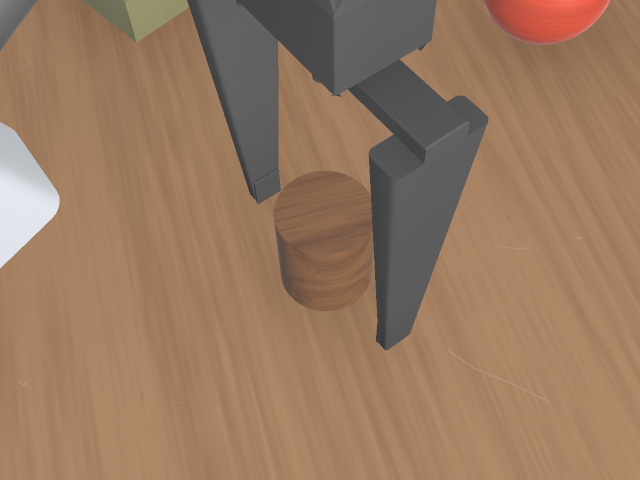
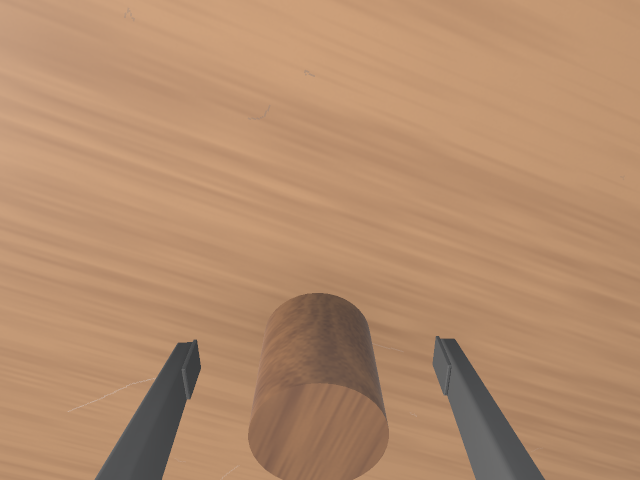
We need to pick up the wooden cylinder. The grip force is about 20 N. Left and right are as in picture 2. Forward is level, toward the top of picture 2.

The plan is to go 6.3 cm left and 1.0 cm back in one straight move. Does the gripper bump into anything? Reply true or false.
true
